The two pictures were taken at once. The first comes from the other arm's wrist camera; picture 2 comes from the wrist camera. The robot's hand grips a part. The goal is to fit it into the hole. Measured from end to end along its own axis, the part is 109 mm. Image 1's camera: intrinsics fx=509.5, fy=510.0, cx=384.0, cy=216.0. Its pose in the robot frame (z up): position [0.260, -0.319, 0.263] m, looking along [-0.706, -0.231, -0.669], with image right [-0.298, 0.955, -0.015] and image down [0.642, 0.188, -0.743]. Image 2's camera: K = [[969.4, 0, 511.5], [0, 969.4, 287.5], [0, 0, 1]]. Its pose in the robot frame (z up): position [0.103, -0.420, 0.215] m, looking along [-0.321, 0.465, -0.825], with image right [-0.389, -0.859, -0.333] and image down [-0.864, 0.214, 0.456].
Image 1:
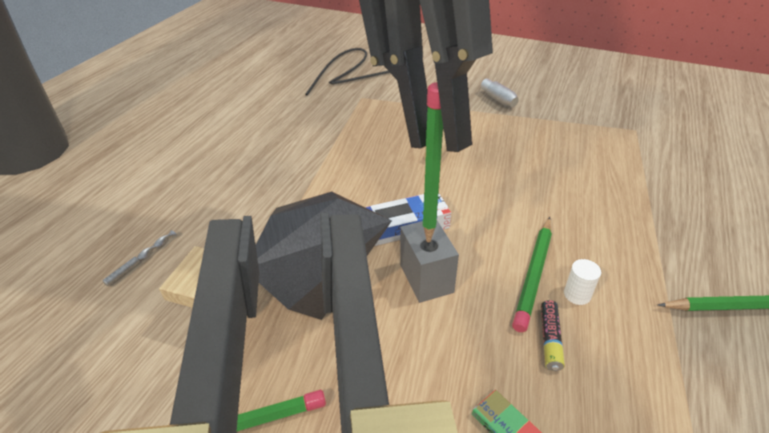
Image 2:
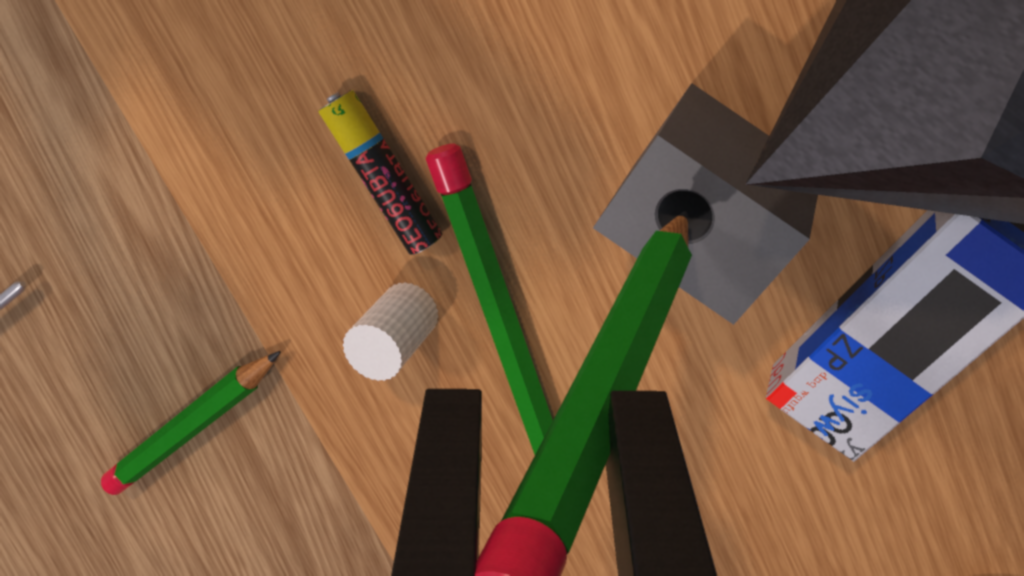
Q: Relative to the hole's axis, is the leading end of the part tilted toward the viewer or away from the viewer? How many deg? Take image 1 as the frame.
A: toward, 0.1°
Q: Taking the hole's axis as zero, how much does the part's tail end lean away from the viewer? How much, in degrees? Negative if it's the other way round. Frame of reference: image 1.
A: +0.1
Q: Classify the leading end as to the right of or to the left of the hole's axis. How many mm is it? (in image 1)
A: left, 1 mm
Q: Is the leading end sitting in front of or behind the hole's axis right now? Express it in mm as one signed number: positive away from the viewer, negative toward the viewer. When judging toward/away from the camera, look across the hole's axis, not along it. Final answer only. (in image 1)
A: -1
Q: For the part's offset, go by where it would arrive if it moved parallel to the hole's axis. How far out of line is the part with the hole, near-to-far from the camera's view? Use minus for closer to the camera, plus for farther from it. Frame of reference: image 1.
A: -1 mm
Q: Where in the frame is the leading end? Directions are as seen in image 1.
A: (428, 245)
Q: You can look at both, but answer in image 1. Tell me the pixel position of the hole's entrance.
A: (429, 245)
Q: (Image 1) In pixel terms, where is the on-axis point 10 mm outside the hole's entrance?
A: (429, 233)
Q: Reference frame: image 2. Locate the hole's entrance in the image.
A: (684, 216)
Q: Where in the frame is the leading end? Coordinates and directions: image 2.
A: (684, 213)
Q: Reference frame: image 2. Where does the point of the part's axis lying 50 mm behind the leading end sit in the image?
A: (626, 338)
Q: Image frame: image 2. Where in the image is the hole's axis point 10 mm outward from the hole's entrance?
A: (674, 237)
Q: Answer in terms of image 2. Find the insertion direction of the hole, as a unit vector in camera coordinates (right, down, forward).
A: [0.33, -0.46, 0.83]
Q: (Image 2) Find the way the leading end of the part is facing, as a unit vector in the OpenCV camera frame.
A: [0.33, -0.46, 0.83]
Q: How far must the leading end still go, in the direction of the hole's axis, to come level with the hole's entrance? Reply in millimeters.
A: 0 mm
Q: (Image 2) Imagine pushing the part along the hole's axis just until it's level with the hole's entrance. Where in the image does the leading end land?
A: (685, 213)
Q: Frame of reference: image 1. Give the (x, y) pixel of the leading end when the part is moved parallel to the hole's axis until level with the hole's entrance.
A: (428, 245)
